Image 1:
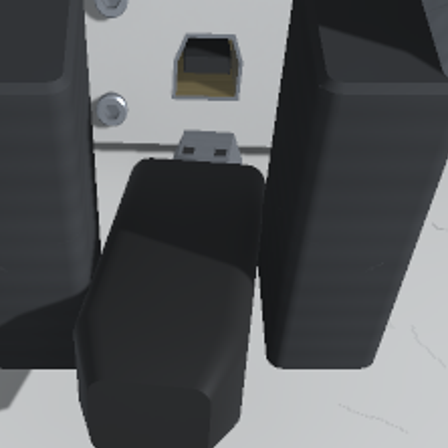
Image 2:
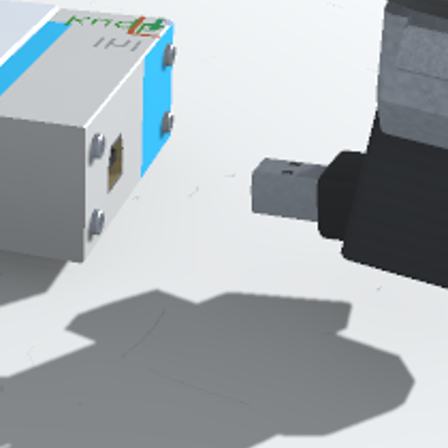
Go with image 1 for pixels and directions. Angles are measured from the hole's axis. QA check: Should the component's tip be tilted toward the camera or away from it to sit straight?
The tip should be tilted 6° toward the camera.

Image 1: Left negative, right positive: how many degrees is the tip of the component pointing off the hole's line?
8°

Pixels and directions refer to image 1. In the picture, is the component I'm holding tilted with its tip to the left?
No

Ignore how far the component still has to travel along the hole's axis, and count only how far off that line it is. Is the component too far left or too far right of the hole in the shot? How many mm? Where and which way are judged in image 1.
Left, 1.2 mm

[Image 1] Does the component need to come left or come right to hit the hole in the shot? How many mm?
Right, 1.2 mm

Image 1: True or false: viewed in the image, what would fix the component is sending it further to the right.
True
